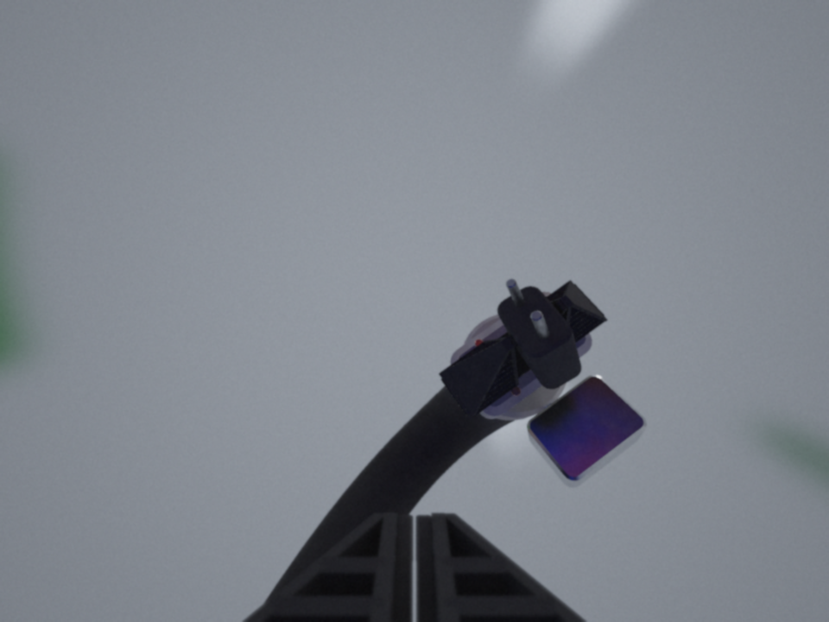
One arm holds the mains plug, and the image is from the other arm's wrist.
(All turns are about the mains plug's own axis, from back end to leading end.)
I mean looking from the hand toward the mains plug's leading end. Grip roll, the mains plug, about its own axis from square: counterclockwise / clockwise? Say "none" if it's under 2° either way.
counterclockwise
